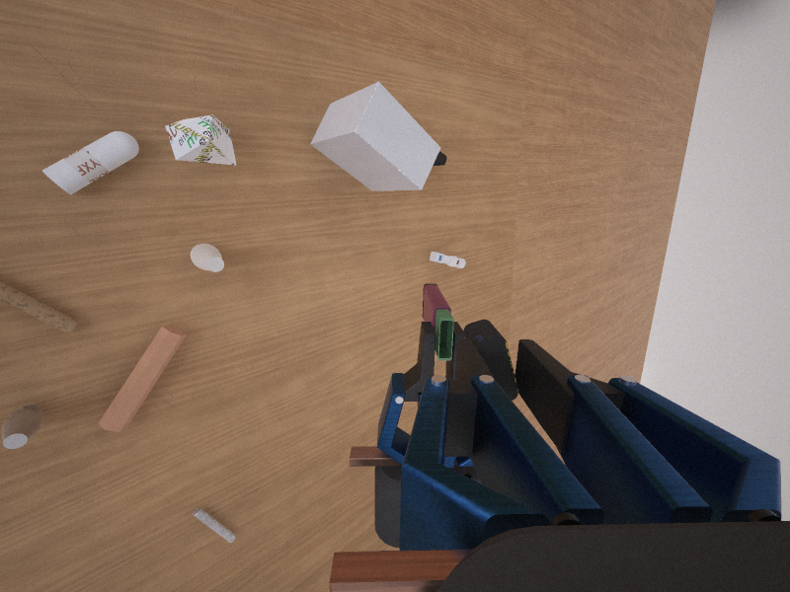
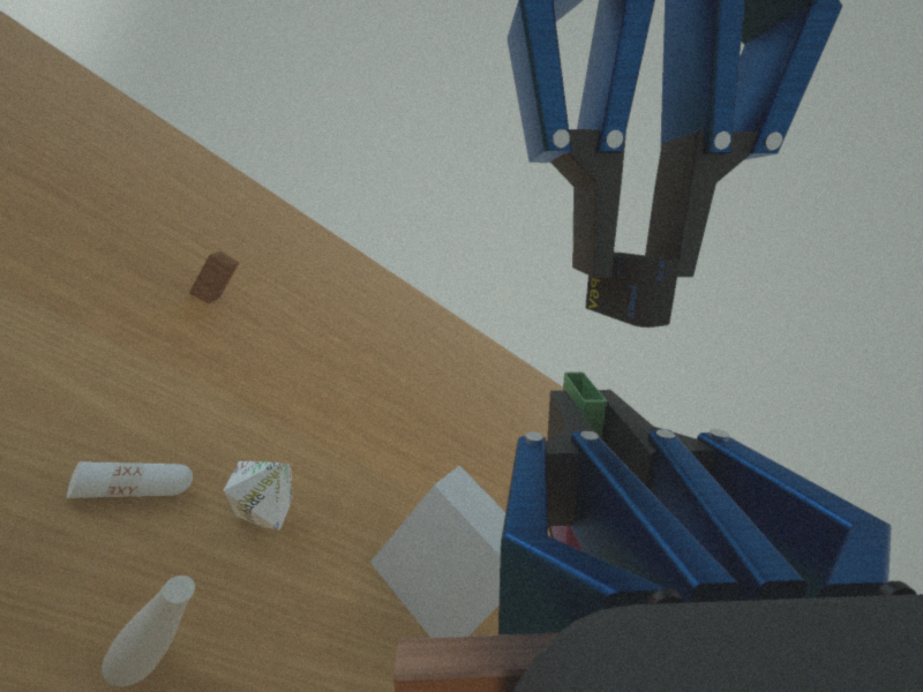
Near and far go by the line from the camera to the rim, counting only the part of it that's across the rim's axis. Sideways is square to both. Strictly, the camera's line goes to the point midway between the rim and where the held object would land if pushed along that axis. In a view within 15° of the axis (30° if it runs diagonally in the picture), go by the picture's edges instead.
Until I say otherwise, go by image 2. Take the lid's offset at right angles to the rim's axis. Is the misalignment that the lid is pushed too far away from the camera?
Yes
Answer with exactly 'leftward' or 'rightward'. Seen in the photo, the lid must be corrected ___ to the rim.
leftward
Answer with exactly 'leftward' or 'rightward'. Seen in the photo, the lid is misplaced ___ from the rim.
rightward
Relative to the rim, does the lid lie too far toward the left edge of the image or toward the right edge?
It lies too far toward the right edge.
